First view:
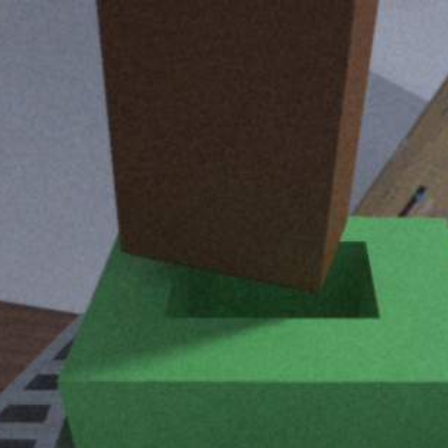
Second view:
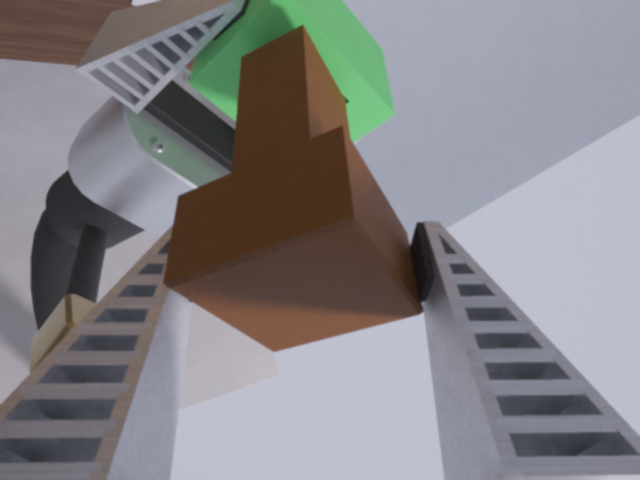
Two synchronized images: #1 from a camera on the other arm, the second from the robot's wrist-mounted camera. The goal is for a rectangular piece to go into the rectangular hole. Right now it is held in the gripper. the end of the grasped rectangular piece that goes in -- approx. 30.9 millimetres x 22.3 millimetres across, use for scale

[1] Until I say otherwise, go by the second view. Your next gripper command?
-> Tilt the rectangular piece's tail end 2° to the left and 3° nearer to the camera, pivoting on its tip. Roll it 14° anticlockwise, as seen from its tail end. Shift the rectangular piece 7.5 mm further from the camera. Then guide it straight in.
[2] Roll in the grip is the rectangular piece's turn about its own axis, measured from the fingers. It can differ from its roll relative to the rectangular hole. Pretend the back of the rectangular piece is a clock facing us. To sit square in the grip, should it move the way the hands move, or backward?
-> It should move the way the hands move, 28°.
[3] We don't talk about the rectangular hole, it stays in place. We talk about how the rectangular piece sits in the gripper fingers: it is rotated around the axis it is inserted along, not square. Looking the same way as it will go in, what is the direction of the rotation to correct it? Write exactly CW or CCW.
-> CW
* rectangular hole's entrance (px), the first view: (273, 275)
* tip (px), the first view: (240, 242)
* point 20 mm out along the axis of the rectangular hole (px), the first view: (273, 154)
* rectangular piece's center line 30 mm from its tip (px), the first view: (246, 46)
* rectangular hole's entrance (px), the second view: (296, 91)
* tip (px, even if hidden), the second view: (295, 77)
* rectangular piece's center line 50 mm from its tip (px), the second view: (300, 188)
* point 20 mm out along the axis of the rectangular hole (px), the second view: (295, 127)
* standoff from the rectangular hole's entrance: 3.1 mm
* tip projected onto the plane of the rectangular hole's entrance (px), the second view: (295, 72)
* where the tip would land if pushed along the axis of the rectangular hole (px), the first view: (241, 259)
